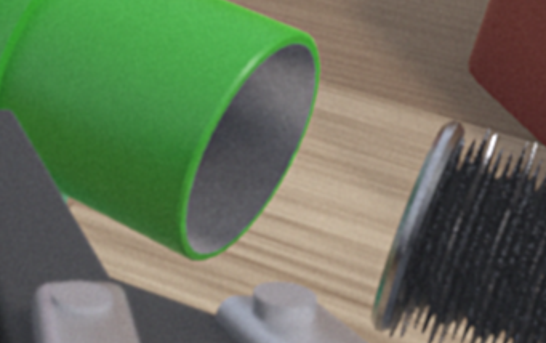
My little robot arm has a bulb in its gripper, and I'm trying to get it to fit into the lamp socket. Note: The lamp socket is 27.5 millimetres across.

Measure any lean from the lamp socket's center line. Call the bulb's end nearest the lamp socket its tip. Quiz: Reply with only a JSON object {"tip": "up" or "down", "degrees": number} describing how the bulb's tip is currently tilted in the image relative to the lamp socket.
{"tip": "down", "degrees": 7}
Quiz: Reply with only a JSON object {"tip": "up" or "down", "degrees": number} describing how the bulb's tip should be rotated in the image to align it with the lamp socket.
{"tip": "up", "degrees": 7}
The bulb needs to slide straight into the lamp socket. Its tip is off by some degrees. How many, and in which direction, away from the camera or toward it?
10 degrees, toward the camera.
